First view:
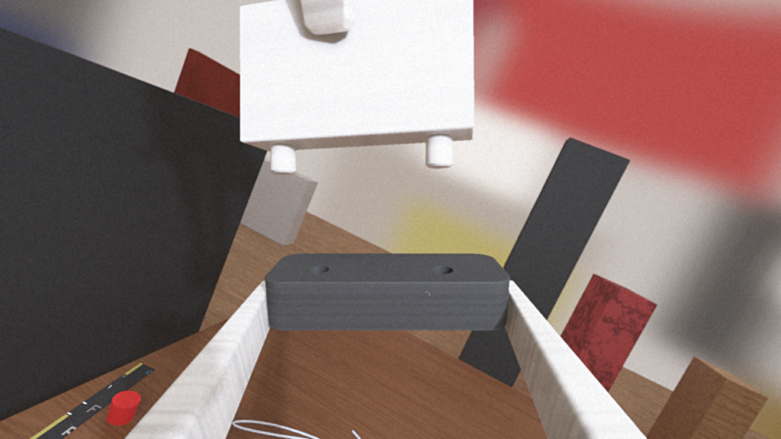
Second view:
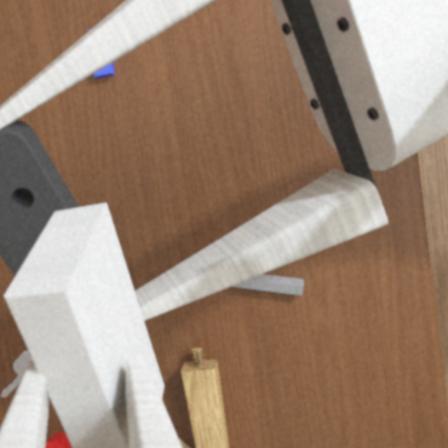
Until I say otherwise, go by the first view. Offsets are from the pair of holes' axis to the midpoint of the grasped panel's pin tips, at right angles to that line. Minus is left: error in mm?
-7 mm
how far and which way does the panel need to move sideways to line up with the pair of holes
7 mm right
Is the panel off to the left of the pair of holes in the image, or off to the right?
It's off to the left.
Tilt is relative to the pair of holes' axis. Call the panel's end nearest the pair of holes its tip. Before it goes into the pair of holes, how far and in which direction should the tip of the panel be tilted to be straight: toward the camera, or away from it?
13.2° away from the camera
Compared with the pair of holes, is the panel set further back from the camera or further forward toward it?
Further forward
